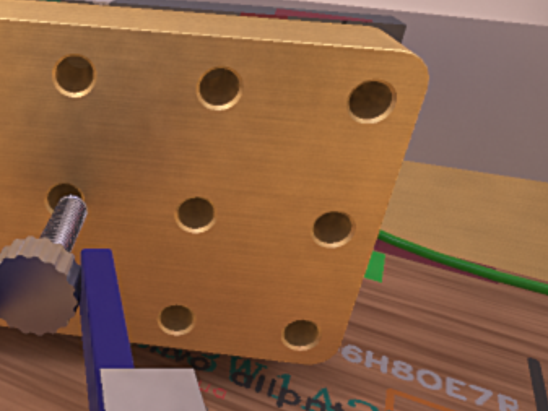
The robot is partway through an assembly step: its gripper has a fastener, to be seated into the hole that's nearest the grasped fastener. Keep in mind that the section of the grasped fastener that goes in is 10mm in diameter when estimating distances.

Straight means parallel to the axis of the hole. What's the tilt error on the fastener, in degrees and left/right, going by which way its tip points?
8° right
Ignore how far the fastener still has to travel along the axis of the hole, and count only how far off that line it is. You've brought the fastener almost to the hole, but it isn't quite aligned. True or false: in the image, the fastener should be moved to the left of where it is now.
True
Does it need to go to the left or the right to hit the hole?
left
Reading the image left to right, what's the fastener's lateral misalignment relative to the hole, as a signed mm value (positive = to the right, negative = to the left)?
+3.0 mm
